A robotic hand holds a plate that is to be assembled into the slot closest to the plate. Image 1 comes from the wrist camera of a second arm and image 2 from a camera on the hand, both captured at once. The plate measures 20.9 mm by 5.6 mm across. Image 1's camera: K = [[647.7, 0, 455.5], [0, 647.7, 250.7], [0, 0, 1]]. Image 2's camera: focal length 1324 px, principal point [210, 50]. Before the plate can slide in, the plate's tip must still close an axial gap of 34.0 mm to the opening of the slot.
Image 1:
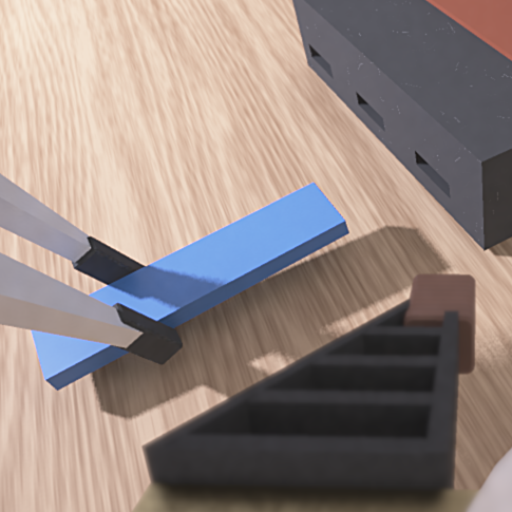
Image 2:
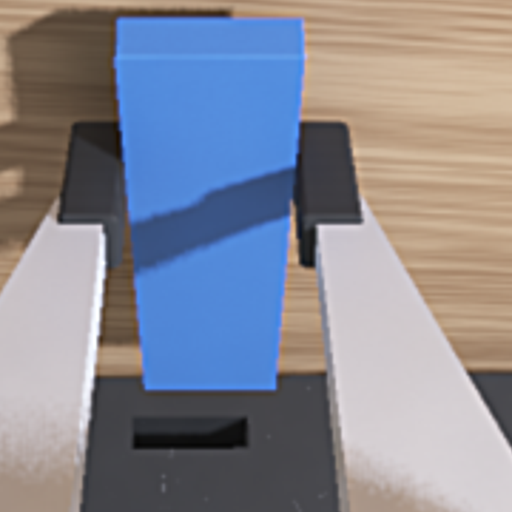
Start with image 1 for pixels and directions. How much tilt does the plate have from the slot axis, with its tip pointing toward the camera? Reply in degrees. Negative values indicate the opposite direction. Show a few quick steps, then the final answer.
If it were straight, the plate would be seen about 78° from end-on
It's seen about 79° from end-on
Its rear end leans 79 - 78 = 1° away from the camera, so its tip points toward the camera
So: +1
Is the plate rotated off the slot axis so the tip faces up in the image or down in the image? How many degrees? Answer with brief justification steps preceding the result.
Tip at [331, 207]
50 mm back along its center line: [173, 289]
If it were straight, that would be at [167, 278]
The difference has a component of 11.9 px down in the image
At about 3.63 px/mm, that's 11.9 / 3.63 = 3.3 mm
Its rear end leans asin(3.3 / 50) = 4° that way, so its tip points up in the image
So: Up, 4 degrees
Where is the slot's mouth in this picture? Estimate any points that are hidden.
[432, 173]
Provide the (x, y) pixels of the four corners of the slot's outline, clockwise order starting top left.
[414, 149], [449, 184], [450, 199], [416, 164]
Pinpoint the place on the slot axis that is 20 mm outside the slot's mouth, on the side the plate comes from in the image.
[376, 198]
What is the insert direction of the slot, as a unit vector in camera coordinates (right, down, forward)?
[0.84, -0.42, 0.34]
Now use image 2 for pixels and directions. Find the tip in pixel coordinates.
[210, 373]
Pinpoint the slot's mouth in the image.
[190, 432]
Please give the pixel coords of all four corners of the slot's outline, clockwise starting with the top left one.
[132, 417], [247, 416], [249, 448], [132, 449]
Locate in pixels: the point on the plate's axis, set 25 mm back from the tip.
[210, 299]
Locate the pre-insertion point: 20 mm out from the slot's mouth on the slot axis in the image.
[192, 392]
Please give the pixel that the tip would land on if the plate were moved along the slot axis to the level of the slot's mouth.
[203, 443]
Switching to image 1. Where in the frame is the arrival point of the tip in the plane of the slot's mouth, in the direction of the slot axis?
[427, 164]
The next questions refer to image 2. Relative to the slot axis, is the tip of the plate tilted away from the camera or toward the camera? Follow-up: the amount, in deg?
Toward, 3 degrees
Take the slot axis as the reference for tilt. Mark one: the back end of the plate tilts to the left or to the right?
left
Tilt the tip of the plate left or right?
Left
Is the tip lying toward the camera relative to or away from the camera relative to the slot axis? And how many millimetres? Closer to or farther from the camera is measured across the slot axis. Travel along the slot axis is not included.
Toward, 1.8 mm
